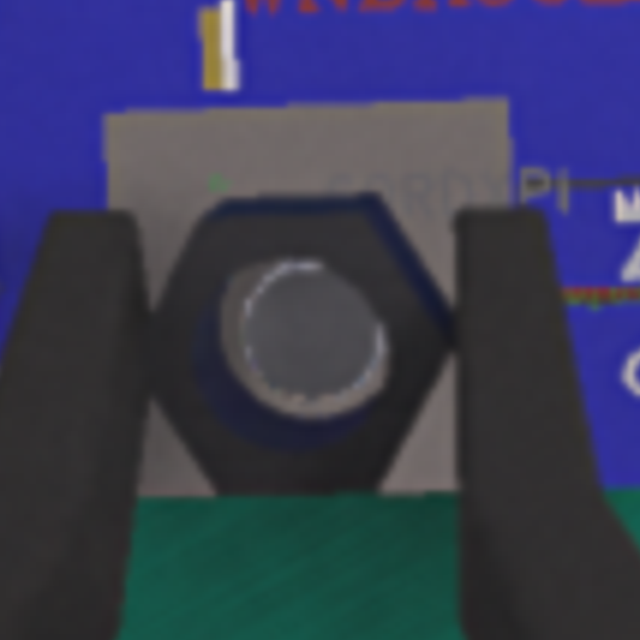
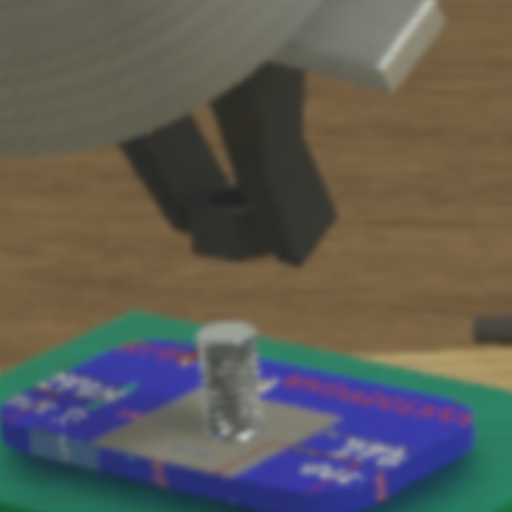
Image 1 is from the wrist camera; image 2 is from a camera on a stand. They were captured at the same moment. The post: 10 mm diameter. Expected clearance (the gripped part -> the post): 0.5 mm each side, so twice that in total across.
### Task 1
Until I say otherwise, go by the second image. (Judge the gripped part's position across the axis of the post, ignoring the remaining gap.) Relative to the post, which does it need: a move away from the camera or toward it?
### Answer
toward
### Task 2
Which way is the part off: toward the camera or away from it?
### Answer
Away from the camera, 1.2 mm.
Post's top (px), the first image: (311,334)
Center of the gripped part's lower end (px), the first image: (310,326)
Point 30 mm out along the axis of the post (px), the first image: (230,450)
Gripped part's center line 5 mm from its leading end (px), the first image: (297,344)
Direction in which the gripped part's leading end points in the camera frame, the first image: [0.00, -0.15, 0.99]
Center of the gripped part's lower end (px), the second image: (244,245)
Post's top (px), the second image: (226,331)
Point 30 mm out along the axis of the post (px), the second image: (213,161)
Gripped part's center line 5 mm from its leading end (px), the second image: (242,216)
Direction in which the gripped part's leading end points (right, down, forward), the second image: [0.07, 0.91, 0.41]
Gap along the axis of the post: 14.6 mm
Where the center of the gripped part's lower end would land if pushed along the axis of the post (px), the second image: (250,327)
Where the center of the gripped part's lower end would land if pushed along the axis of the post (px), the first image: (341,282)
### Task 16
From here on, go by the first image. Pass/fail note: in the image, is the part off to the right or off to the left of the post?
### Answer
Off to the right
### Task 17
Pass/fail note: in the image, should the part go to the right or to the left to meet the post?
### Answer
To the left
